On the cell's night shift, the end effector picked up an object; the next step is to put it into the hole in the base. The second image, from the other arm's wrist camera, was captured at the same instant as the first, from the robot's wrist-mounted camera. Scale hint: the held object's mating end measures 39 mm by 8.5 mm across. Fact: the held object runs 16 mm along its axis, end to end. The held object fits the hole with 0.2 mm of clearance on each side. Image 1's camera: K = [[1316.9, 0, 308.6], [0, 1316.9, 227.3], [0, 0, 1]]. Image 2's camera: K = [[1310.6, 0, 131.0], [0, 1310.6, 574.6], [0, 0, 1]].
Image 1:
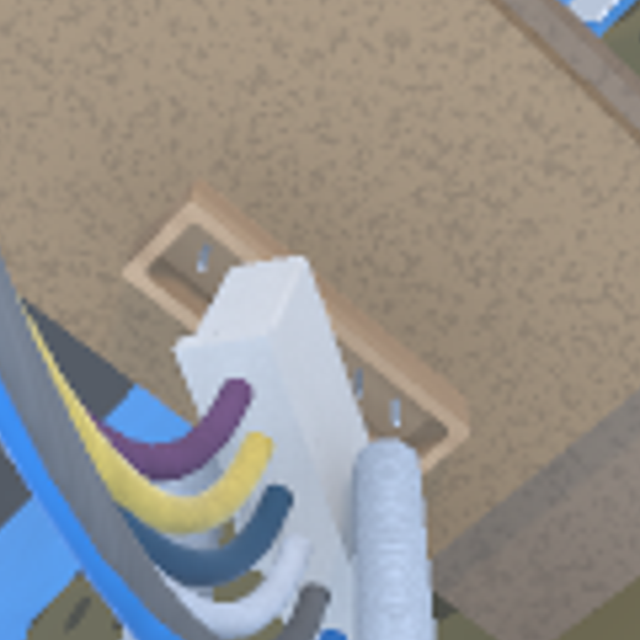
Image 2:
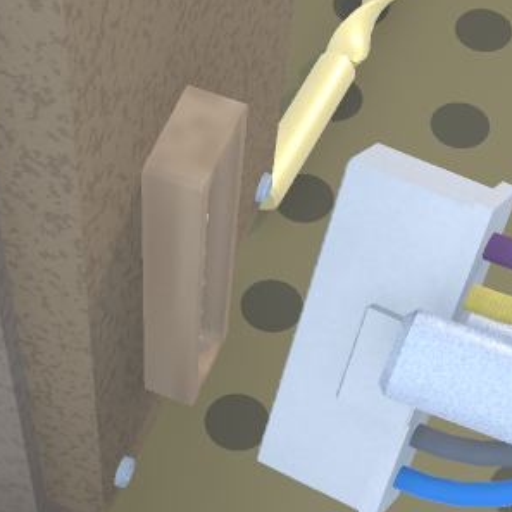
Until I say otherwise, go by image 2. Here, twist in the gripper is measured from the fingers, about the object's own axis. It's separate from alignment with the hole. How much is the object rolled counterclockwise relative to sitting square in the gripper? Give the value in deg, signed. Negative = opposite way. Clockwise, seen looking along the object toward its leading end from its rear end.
18
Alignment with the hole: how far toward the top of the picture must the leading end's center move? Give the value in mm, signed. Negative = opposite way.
0.5
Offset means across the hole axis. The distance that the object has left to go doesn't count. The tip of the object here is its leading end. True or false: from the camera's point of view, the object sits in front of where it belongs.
False
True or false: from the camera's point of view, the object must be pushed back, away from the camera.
False
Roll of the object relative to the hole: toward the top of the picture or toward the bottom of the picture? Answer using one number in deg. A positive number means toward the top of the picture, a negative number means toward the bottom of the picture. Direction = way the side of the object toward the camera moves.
31
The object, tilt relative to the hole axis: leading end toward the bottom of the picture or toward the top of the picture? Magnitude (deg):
4° up
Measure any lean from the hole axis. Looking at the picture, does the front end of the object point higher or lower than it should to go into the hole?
higher
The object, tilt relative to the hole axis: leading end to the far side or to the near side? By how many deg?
9° to the far side
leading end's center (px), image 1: (323, 419)
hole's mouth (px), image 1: (301, 354)
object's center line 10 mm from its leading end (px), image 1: (302, 478)
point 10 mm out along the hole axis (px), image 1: (296, 402)
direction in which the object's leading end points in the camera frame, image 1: [0.21, -0.47, 0.86]
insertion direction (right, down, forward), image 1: [0.04, -0.43, 0.90]
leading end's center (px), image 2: (312, 310)
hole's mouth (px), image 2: (216, 272)
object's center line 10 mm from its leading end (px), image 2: (389, 345)
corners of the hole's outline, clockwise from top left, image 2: (241, 124), (223, 336), (196, 391), (208, 189)
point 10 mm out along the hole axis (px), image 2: (297, 301)
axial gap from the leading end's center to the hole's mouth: 11.6 mm
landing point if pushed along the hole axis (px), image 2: (219, 278)
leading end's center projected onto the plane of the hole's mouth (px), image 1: (326, 361)
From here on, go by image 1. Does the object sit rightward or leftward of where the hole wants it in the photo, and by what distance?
Rightward, 2.9 mm
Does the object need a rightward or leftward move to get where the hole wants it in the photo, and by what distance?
Leftward, 2.9 mm
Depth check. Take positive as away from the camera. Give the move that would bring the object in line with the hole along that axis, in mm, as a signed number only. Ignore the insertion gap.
-0.7
